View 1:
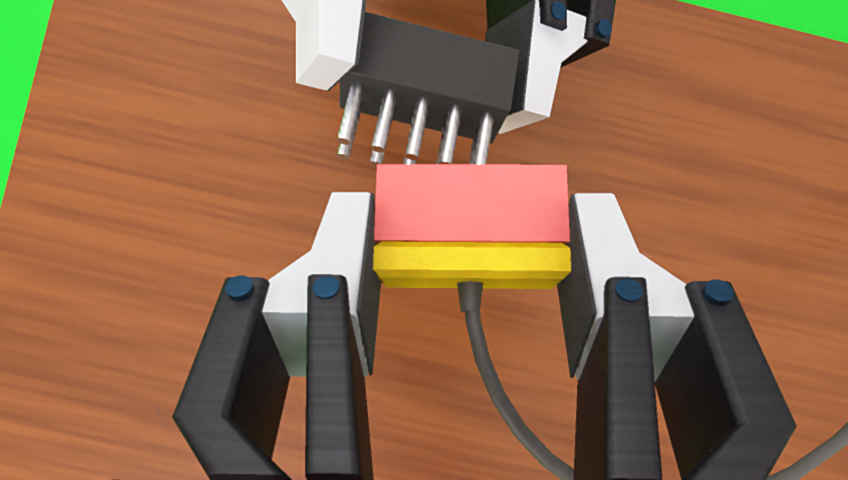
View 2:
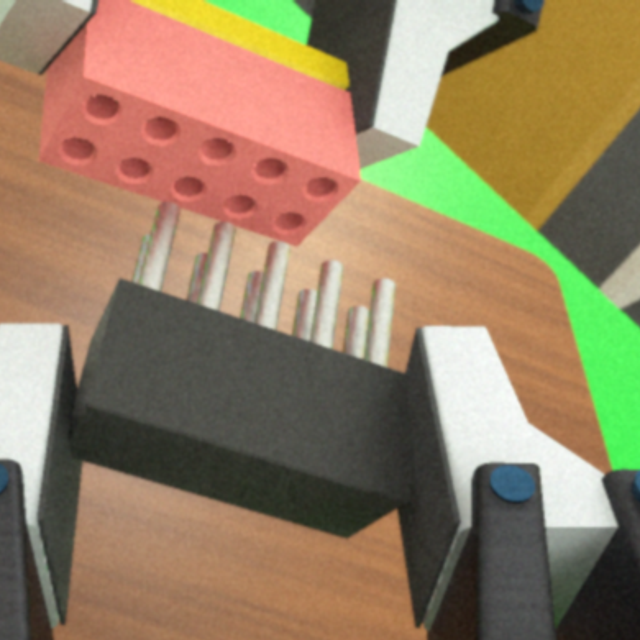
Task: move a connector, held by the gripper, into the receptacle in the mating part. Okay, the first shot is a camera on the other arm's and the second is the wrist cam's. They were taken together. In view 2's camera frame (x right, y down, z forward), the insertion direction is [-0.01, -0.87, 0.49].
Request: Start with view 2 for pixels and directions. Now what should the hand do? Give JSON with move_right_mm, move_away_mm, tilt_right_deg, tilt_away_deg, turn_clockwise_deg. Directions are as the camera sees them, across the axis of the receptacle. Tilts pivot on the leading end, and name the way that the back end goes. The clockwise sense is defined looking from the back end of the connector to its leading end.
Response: {"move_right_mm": -8.4, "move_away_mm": -13.1, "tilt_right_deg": 11, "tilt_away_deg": -1, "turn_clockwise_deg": 9}
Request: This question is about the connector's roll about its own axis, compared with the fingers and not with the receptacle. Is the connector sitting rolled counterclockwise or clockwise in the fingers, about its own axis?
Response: Clockwise
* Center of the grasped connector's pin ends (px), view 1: (409, 164)
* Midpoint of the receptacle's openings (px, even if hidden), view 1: (469, 177)
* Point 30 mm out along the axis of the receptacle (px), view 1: (469, 57)
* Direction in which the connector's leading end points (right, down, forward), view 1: [-0.17, 0.92, -0.34]
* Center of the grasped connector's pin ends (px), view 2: (268, 263)
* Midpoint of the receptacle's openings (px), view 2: (202, 171)
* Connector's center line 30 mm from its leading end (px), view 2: (233, 454)
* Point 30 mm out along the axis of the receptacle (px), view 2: (206, 365)
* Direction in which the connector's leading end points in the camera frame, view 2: [0.18, -0.87, 0.46]
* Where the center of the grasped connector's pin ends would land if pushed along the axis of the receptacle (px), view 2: (266, 231)
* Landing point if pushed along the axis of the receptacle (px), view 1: (409, 187)
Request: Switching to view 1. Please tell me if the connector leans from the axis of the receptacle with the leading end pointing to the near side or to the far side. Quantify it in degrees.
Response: Near side, 7°
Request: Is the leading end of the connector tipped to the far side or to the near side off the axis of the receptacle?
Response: Near side
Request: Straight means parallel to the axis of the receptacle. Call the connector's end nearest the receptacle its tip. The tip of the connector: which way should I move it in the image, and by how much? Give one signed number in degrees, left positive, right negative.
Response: -9°
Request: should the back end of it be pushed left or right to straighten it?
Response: left
